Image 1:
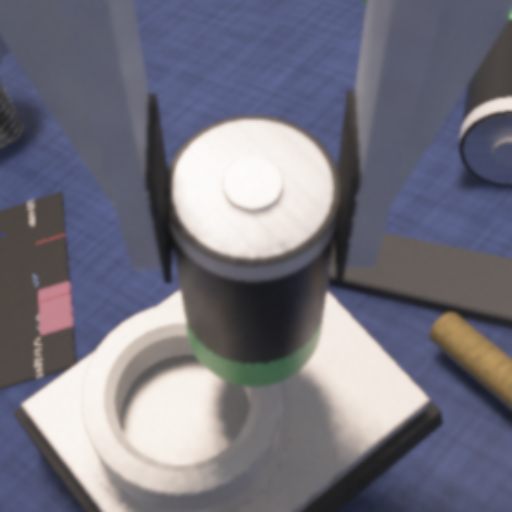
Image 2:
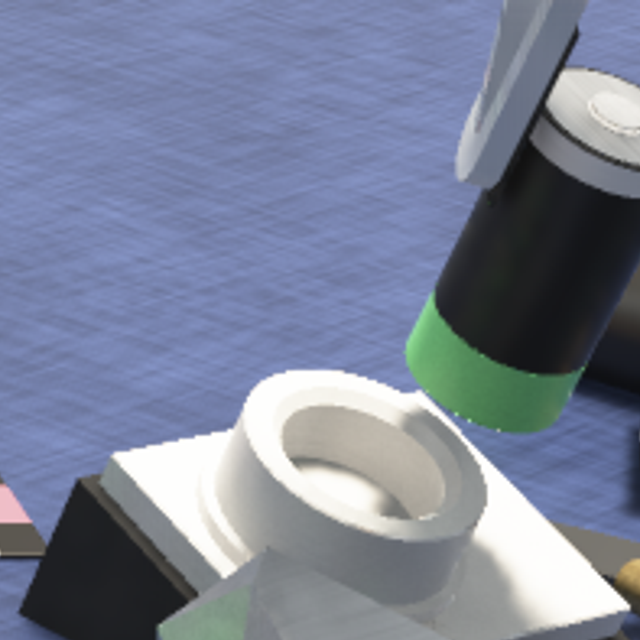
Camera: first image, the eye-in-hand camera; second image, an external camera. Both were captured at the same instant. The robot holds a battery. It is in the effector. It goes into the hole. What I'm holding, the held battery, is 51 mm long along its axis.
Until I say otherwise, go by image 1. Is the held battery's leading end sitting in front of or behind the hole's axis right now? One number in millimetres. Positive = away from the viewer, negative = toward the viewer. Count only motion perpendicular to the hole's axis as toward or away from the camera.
8.4

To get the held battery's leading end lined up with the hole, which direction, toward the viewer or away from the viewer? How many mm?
toward, 8.4 mm

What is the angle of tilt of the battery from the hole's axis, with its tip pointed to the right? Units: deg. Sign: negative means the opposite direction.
0

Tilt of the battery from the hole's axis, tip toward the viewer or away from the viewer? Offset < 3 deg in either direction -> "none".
none
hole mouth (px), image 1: (181, 394)
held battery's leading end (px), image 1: (254, 323)
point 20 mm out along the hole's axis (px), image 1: (174, 357)
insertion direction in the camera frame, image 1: [0.02, 0.42, 0.91]
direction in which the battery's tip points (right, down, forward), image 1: [0.02, 0.42, 0.91]
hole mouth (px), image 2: (367, 452)
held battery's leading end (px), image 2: (482, 380)
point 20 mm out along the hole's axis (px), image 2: (417, 350)
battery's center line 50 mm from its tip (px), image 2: (615, 117)
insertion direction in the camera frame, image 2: [-0.34, 0.72, 0.61]
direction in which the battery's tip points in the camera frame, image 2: [-0.34, 0.72, 0.61]
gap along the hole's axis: 12.1 mm
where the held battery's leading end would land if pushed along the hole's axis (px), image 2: (452, 440)
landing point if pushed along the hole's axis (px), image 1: (254, 347)
